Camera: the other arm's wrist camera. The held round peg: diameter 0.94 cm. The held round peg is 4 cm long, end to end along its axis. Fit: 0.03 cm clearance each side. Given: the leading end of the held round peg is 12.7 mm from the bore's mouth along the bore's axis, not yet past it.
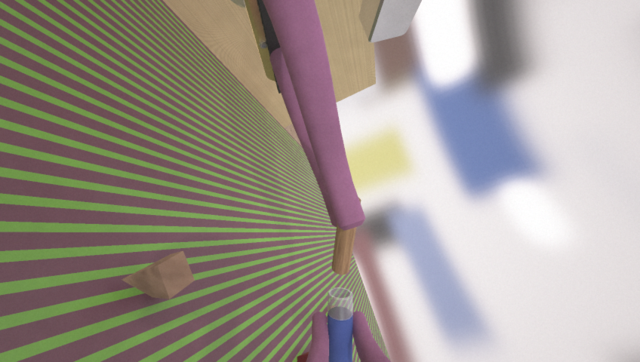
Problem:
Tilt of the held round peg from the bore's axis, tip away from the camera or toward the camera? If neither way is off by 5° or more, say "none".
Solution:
away

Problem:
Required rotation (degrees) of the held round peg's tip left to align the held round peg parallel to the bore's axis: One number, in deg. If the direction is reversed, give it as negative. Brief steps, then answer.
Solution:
Tip at [340, 267]
20 mm back along its center line: [345, 235]
If it were straight, that would be at [341, 229]
The difference has a component of 4.1 px right
At about 1.98 px/mm, that's 4.1 / 1.98 = 2.1 mm
Its back end leans asin(2.1 / 20) = 6° that way, so its tip points left
Answer: -6
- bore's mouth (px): [340, 292]
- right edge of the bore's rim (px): [350, 293]
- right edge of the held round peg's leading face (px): [349, 269]
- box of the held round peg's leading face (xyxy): [331, 261, 349, 274]
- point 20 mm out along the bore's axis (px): [340, 253]
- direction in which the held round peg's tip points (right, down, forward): [-0.08, 0.93, 0.35]
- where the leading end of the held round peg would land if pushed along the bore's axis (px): [340, 292]
